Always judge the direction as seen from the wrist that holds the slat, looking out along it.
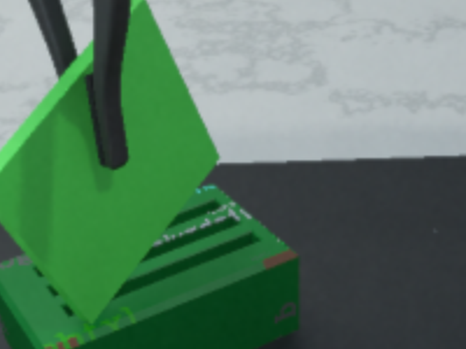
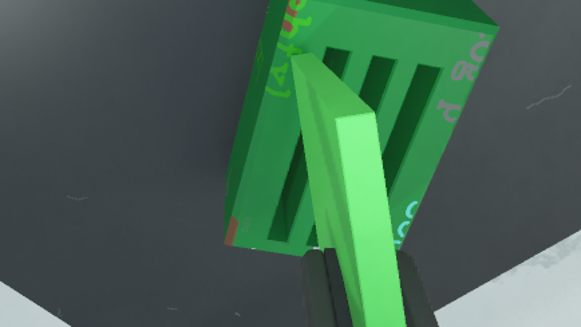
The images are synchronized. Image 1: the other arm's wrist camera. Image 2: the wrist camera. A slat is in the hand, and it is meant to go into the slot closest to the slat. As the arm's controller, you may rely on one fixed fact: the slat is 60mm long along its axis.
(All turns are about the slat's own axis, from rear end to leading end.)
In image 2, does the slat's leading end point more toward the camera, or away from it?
Away
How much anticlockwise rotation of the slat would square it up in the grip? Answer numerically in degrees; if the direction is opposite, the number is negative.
-9
